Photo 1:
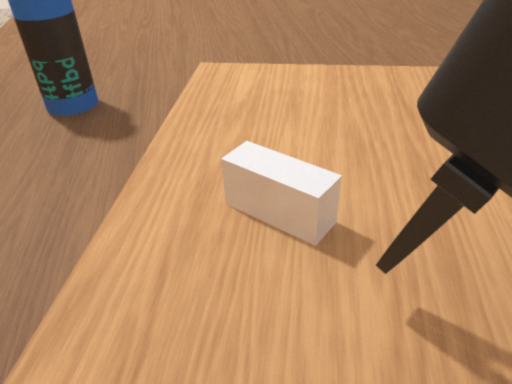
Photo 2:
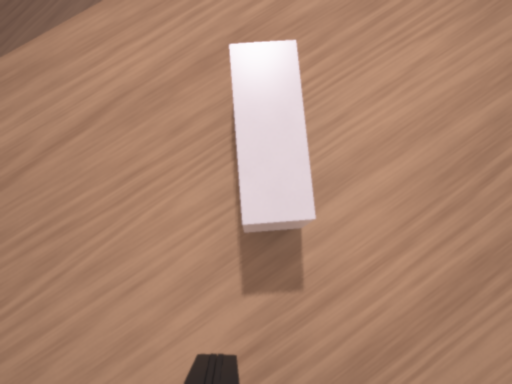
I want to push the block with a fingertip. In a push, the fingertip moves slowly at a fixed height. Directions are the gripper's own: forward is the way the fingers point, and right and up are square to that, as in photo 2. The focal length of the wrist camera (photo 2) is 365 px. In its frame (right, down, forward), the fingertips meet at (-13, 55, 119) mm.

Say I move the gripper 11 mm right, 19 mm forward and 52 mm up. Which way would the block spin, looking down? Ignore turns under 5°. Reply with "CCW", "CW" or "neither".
neither

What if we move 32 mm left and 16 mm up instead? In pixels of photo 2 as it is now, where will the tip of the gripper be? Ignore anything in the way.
(115, 312)

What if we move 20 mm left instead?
(155, 358)

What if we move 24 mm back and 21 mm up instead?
(208, 343)
